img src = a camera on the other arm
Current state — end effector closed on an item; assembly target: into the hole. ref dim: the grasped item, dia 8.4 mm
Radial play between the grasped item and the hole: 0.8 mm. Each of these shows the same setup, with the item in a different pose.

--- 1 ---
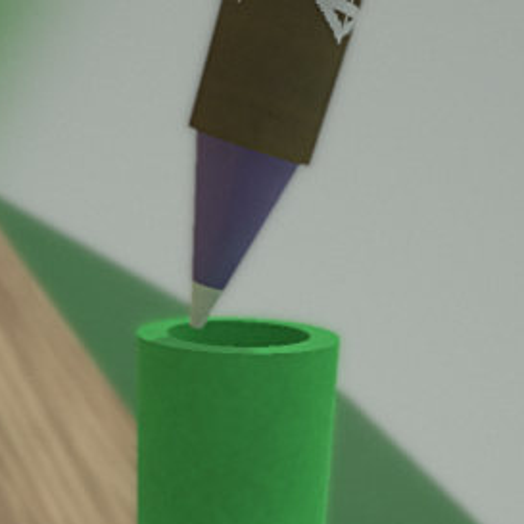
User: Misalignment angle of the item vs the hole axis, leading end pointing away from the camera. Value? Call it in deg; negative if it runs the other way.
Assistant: 1.9

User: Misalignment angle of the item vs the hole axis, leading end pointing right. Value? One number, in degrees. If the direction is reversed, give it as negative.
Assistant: -15.1

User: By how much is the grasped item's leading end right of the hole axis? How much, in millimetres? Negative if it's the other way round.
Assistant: -3

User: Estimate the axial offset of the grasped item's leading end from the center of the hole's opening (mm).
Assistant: 0 mm

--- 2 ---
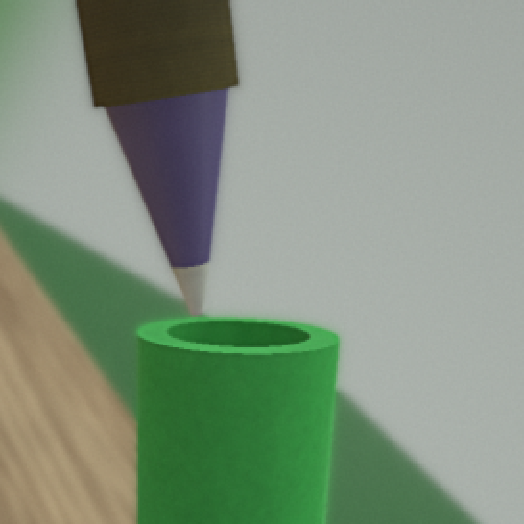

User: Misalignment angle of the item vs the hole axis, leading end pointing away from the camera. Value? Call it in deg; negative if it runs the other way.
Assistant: 2.8

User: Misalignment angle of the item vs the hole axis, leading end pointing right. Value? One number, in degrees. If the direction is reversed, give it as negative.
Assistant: 9.5

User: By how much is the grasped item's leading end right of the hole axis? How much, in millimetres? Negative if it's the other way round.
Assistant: -3

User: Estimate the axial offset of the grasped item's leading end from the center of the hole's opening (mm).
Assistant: 2 mm

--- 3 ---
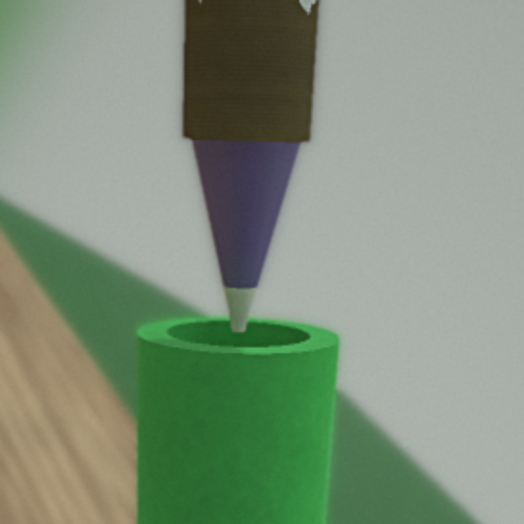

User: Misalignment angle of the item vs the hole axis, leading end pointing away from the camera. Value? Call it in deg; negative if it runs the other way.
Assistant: 0.0

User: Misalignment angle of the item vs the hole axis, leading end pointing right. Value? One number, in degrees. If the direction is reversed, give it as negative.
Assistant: 0.0

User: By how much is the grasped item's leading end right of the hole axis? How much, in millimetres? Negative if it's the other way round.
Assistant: 0

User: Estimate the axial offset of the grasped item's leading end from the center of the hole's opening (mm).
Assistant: 0 mm

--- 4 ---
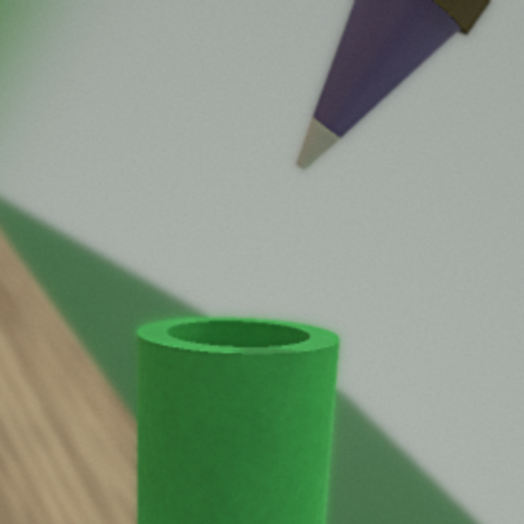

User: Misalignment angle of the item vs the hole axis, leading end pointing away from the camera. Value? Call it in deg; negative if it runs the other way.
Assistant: 5.0

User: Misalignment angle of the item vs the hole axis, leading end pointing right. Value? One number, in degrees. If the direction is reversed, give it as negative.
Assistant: -32.1

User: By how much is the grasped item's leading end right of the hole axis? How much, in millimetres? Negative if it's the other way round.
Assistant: 4

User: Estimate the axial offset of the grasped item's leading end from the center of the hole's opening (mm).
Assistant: 11 mm

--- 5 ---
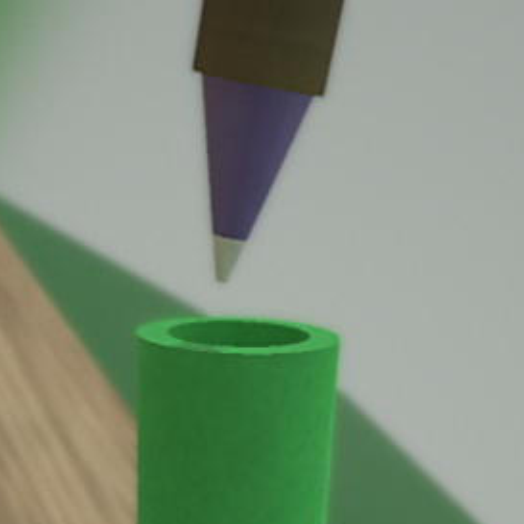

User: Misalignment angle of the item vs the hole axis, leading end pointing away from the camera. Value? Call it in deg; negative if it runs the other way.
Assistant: 3.8

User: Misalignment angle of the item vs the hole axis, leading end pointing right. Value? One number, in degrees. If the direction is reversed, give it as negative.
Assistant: -8.7

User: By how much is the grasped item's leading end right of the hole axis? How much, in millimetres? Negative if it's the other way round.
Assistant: -1

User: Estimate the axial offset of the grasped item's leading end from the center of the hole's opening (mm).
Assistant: 4 mm

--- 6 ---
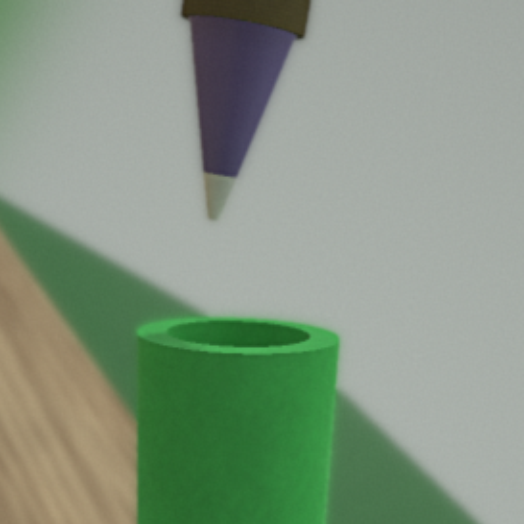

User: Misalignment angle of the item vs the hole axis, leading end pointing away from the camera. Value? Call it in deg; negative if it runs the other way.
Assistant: -0.4

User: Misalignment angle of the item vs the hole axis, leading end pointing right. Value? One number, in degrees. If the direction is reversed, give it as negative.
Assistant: -7.5

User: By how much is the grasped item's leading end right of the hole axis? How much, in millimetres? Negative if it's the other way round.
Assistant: -2

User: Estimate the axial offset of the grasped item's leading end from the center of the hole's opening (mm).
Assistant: 7 mm

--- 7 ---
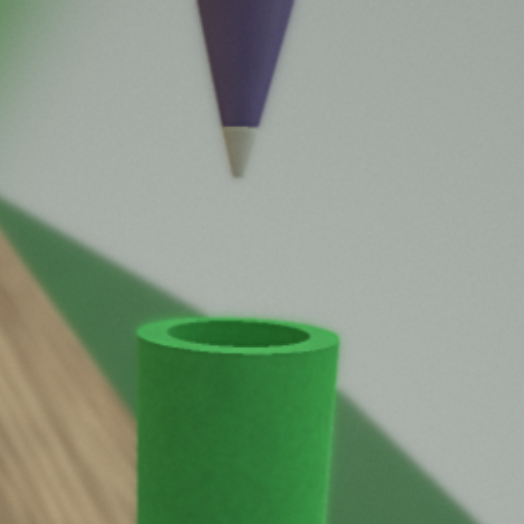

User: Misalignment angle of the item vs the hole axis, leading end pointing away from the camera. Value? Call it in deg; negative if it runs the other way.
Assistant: -0.2

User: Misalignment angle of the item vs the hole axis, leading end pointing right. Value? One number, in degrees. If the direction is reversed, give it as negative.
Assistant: -0.1

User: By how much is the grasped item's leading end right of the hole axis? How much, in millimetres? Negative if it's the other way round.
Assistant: 0

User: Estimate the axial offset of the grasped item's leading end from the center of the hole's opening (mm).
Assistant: 10 mm

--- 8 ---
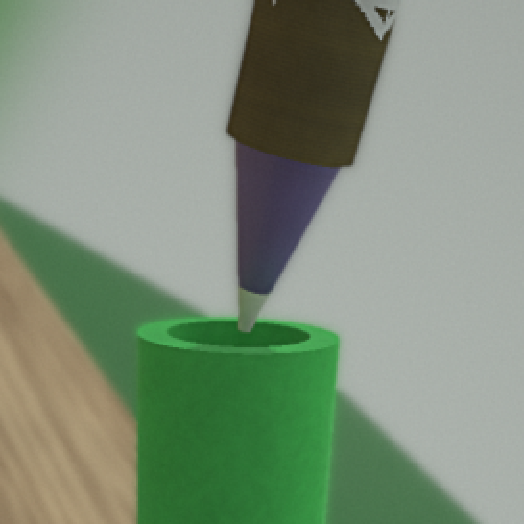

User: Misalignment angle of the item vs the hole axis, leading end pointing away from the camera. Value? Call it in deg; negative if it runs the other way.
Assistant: 9.3

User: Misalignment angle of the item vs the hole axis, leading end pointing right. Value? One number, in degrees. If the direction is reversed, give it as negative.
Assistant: -11.3

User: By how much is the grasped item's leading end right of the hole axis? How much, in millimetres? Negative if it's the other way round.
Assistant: 0

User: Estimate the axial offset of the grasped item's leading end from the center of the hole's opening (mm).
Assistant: 0 mm
